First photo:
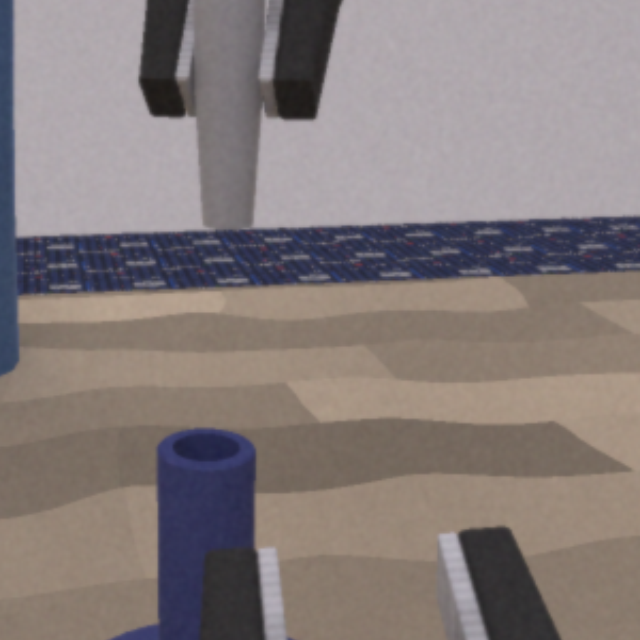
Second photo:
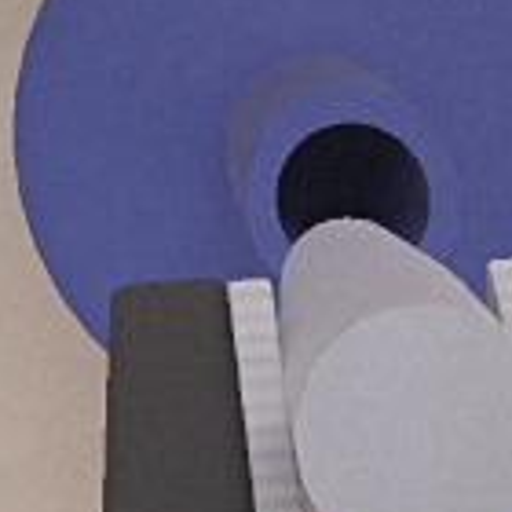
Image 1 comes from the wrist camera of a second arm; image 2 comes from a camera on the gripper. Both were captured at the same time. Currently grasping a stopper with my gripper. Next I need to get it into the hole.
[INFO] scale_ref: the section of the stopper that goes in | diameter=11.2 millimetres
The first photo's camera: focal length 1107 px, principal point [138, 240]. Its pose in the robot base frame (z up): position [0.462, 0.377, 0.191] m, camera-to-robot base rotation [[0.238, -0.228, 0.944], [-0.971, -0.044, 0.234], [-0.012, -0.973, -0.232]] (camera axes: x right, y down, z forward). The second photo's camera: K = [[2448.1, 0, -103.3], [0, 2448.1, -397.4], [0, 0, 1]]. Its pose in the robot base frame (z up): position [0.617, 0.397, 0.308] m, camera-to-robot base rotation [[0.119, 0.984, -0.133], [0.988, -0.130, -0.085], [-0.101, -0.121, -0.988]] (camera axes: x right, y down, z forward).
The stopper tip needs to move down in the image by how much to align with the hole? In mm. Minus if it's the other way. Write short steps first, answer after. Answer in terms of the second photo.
Tip at [350, 288], hole at [352, 200]
Gap along the axis ≈ 40.8 mm
Pushed straight in, it lands at [307, 207]
Its miss has a component of 8.0 px down in the image
Scale that way ≈ 13.05 px/mm
Offset = 8.0 / 13.05 = 0.6 mm
Final answer: -0.6
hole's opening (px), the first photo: [206, 447]
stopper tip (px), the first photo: [227, 224]
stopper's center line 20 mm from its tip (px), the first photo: [228, 105]
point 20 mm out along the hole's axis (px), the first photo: [206, 340]
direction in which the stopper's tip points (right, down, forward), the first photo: [0.01, 0.97, 0.23]
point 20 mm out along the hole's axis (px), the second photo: [376, 234]
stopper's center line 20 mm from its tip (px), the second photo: [380, 346]
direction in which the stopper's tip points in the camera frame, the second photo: [0.10, 0.12, 0.99]
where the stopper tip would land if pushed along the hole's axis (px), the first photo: [226, 448]
